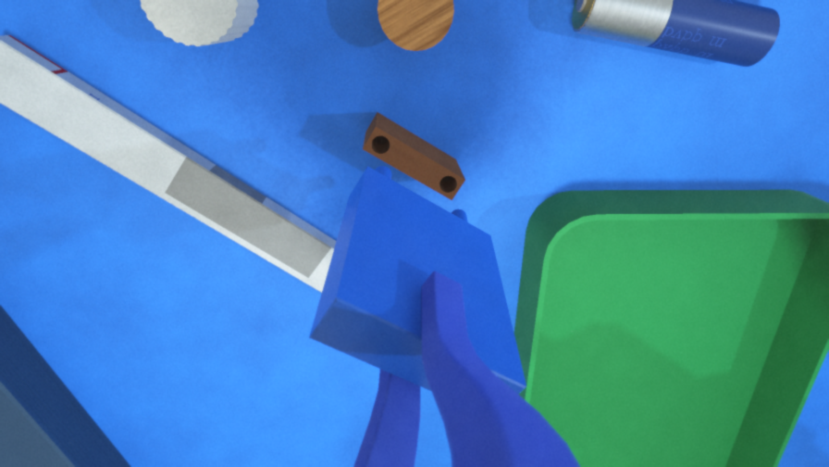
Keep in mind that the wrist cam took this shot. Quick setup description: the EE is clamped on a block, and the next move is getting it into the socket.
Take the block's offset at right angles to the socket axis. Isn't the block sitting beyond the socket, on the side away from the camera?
Yes

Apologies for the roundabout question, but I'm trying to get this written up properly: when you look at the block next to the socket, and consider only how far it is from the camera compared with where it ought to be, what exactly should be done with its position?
Move it closer to the camera

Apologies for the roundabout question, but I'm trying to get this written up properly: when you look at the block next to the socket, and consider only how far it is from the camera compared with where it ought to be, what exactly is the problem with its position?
It's too far from the camera

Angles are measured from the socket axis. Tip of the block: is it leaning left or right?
Right.

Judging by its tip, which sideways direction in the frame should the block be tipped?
Left

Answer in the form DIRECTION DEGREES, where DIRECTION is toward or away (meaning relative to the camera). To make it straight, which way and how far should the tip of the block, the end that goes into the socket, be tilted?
away 6
